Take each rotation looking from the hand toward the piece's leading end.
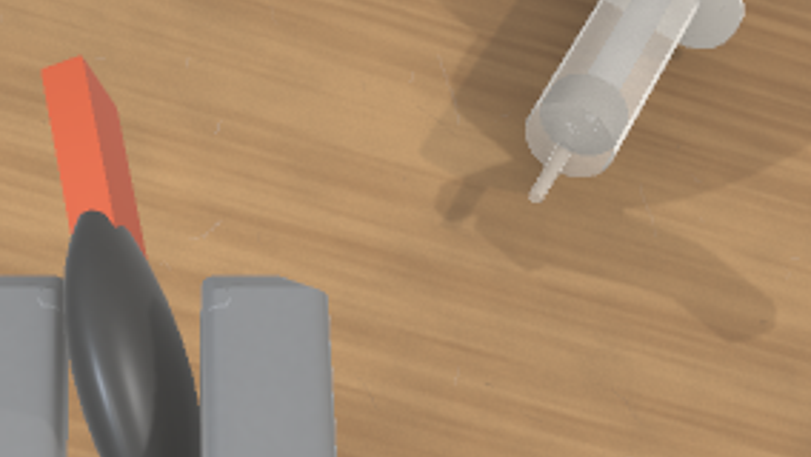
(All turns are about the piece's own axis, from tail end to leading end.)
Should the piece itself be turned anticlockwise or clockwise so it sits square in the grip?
Clockwise
